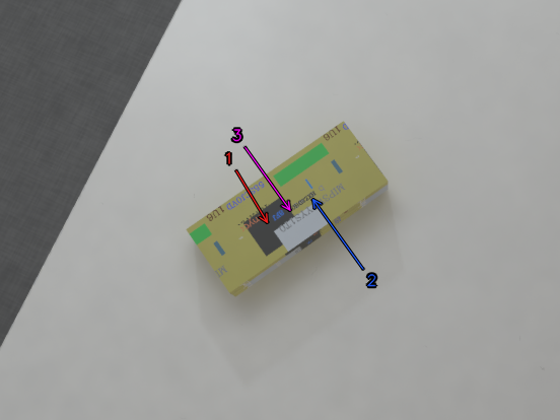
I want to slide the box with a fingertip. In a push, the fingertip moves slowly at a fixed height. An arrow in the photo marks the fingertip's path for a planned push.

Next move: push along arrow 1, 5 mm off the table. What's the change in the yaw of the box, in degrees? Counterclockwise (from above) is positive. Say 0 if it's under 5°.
23

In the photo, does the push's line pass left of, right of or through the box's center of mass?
Left of it

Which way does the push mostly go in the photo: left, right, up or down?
down

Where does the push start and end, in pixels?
From [236, 170] to [267, 222]
